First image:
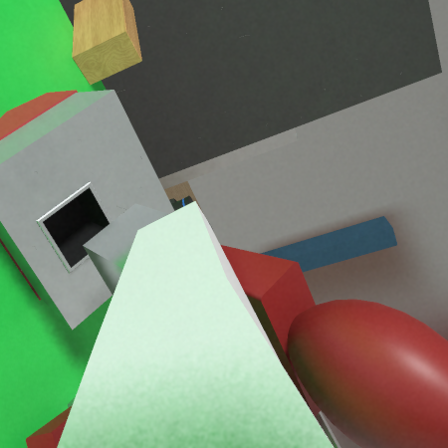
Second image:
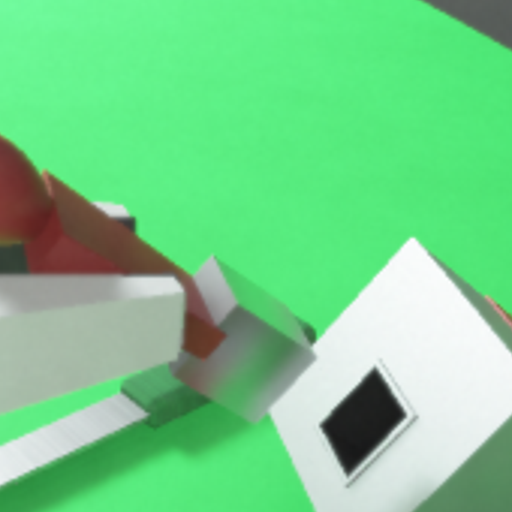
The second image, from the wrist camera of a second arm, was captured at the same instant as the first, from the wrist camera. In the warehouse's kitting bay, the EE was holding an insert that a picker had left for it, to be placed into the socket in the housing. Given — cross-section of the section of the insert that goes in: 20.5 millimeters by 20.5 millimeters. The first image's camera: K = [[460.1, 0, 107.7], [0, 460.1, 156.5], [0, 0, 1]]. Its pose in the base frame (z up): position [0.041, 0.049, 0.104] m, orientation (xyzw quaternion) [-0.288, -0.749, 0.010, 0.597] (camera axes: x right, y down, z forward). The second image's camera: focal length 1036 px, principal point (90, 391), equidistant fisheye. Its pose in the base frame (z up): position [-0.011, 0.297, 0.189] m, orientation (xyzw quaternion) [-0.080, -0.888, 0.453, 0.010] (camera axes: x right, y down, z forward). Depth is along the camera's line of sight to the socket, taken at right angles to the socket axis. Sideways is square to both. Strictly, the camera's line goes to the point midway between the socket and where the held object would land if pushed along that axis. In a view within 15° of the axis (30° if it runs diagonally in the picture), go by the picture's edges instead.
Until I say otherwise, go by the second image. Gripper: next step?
It's lined up and straight, so push it straight in.
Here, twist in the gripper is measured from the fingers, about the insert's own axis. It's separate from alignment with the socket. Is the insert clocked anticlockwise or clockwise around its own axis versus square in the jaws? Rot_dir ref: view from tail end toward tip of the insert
Clockwise
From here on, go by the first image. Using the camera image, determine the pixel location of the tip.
(123, 249)
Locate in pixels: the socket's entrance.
(80, 227)
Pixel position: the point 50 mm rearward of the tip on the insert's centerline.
(247, 312)
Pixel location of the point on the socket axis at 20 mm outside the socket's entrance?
(107, 241)
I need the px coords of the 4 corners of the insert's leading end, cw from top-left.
(83, 244), (133, 205), (159, 254), (113, 295)
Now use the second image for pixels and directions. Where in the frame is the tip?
(274, 365)
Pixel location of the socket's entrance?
(361, 420)
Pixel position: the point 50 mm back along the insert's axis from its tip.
(95, 253)
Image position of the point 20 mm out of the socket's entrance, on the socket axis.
(304, 384)
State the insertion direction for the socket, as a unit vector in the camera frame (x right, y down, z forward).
[0.79, 0.42, 0.45]
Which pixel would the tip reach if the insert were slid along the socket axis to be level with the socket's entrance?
(362, 420)
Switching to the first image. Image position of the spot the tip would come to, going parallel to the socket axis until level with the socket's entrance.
(80, 227)
